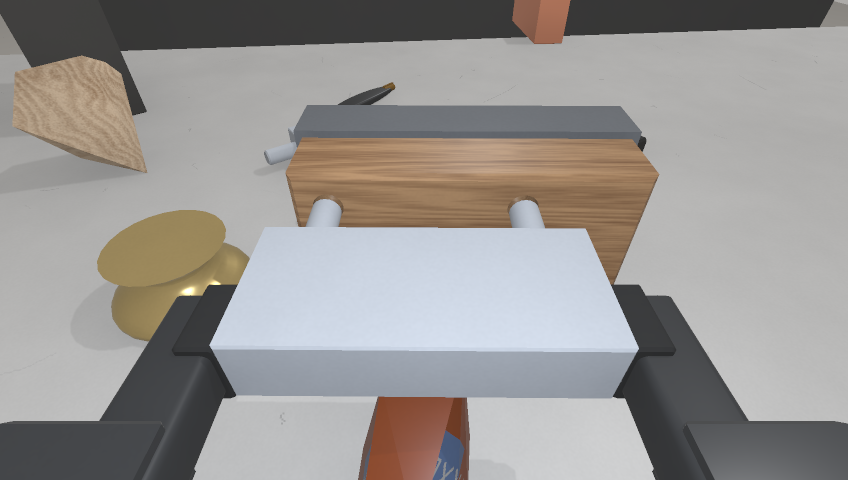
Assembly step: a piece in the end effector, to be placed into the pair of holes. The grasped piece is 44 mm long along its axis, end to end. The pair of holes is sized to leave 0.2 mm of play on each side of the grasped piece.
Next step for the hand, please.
It's lined up and straight, so slide it straight in.
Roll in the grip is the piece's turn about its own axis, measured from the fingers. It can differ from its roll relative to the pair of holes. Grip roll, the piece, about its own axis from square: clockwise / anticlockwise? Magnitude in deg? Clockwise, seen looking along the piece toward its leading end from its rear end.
0 deg
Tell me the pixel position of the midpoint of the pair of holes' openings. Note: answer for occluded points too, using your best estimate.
(425, 207)
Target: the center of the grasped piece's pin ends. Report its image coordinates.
(425, 210)
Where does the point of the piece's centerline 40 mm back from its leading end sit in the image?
(423, 353)
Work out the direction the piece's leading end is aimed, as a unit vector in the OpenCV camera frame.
[0.01, -0.65, 0.76]
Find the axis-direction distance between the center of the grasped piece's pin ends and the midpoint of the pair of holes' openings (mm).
1.0 mm
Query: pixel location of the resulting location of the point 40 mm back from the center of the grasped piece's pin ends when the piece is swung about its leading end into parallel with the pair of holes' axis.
(423, 353)
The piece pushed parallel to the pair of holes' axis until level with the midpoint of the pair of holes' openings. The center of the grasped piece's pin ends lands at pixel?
(425, 207)
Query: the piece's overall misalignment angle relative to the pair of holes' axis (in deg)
0 deg
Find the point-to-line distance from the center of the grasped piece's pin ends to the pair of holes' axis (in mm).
0.0 mm
